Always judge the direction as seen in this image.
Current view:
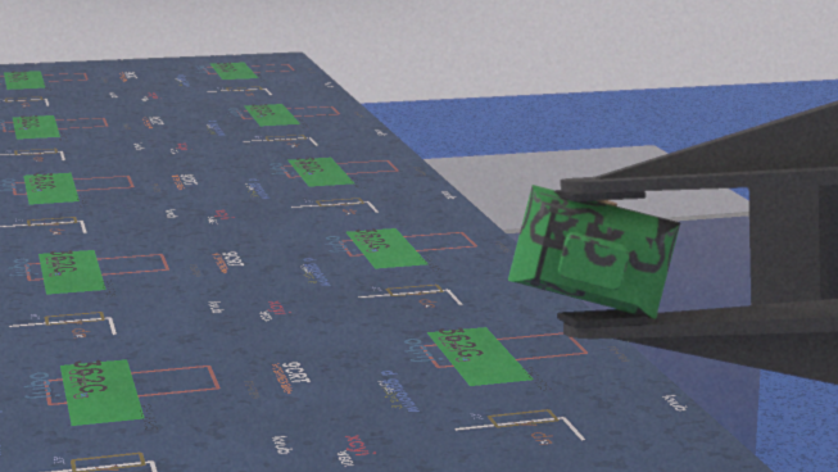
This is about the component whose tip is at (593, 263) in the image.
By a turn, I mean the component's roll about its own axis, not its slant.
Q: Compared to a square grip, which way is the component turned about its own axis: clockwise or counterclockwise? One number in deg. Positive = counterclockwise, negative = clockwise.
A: -15
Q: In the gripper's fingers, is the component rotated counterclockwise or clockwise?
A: Clockwise
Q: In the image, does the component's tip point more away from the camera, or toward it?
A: Toward
